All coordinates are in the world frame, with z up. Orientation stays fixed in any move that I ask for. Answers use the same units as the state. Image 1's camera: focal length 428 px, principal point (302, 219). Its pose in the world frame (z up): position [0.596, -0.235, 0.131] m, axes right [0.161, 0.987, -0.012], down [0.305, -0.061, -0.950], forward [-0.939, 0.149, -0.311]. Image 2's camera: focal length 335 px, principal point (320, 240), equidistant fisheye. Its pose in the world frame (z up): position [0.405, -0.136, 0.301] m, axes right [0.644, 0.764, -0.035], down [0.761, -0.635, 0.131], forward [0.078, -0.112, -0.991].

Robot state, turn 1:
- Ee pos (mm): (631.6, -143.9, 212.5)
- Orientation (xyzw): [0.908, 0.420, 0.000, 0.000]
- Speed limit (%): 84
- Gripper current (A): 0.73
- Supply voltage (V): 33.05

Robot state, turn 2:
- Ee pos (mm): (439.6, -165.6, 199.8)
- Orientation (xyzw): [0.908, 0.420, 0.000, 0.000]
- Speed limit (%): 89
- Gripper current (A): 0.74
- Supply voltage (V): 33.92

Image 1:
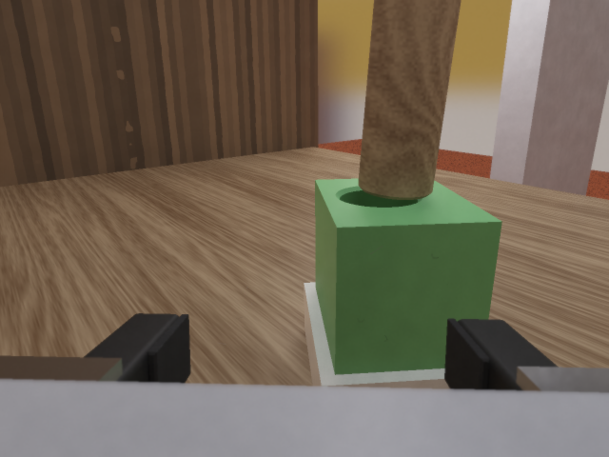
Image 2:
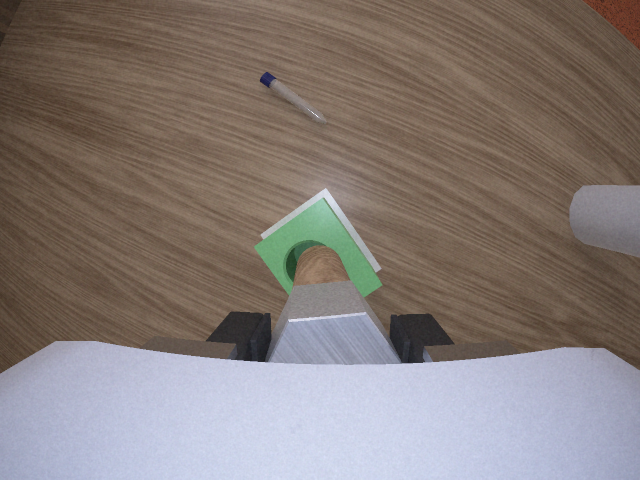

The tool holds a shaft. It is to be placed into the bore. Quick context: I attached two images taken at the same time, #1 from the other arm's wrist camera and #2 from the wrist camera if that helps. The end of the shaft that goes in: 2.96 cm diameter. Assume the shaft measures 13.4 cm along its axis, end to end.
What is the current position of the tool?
(439.6, -165.6, 199.8)
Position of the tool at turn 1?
(631.6, -143.9, 212.5)
